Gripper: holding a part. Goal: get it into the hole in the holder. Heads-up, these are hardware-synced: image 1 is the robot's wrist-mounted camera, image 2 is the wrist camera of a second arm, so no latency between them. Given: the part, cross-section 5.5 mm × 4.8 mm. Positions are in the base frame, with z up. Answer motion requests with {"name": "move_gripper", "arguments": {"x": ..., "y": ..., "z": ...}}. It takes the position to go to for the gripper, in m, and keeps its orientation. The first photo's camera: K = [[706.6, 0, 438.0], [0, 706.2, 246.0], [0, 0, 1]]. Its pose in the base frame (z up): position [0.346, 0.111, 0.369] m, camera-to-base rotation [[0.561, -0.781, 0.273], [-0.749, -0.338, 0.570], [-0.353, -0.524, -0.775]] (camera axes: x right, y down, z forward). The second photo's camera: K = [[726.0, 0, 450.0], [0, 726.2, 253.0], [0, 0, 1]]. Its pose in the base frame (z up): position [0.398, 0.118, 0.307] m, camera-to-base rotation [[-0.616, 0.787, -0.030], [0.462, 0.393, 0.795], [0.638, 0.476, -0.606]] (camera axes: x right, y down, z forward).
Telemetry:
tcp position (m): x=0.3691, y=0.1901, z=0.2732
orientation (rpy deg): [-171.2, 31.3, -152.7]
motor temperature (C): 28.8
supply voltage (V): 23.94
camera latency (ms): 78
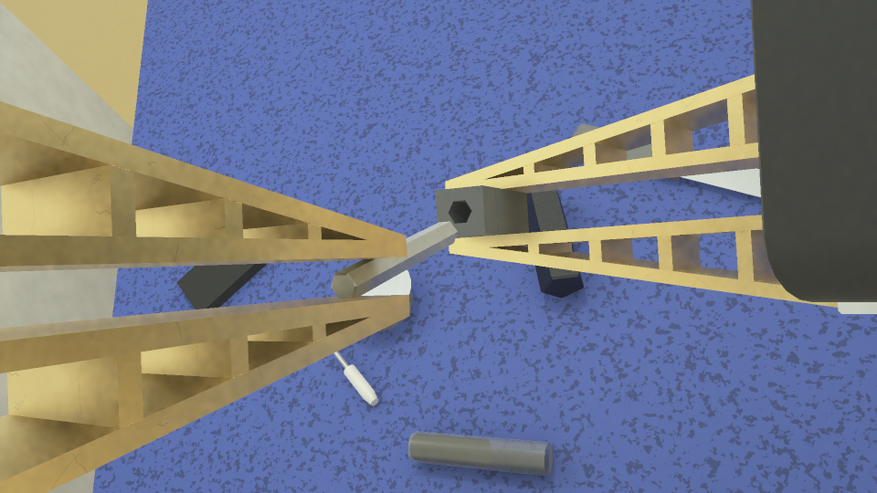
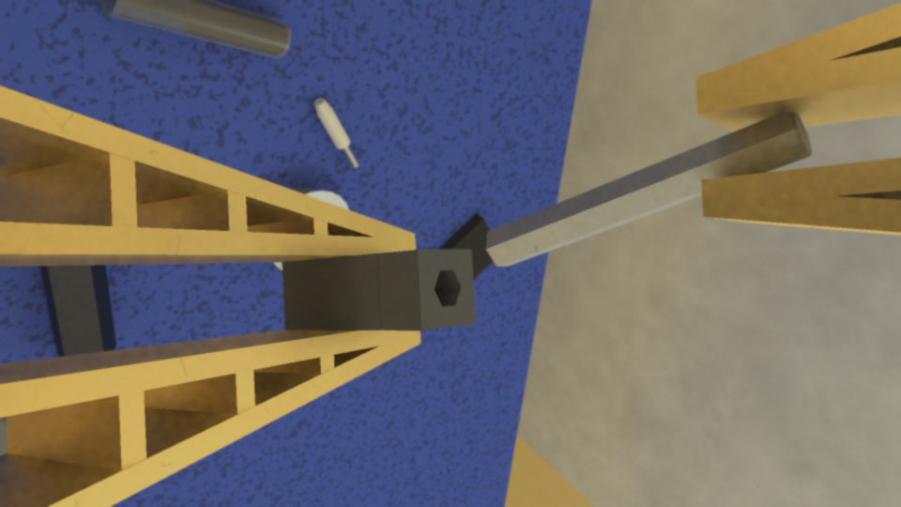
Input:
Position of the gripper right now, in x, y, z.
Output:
x=0.3691, y=0.1901, z=0.2732
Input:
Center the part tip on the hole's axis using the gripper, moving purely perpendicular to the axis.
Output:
{"name": "move_gripper", "arguments": {"x": 0.3723, "y": 0.1930, "z": 0.2757}}
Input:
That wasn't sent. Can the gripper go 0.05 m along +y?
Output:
{"name": "move_gripper", "arguments": {"x": 0.3691, "y": 0.2401, "z": 0.2732}}
